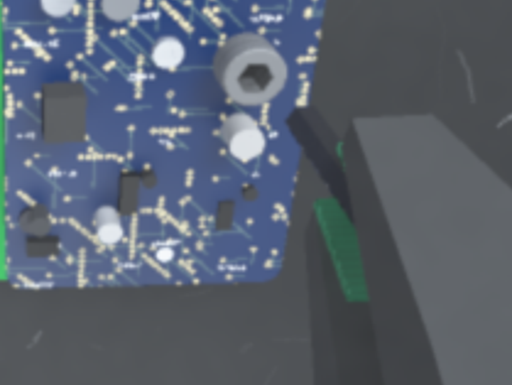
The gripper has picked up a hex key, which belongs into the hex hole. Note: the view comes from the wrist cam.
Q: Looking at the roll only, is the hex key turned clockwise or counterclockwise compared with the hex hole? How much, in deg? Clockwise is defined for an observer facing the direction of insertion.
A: counterclockwise, 1°
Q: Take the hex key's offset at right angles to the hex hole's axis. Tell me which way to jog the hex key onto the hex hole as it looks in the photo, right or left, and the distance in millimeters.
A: Left, 2.8 millimeters
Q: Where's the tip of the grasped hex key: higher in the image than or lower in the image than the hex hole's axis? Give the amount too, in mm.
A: higher, 0.7 mm
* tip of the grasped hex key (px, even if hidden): (302, 119)
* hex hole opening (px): (255, 78)
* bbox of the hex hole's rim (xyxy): [237, 63, 273, 93]
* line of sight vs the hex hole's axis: 30°
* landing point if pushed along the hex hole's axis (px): (269, 75)
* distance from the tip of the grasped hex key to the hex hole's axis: 2.9 mm
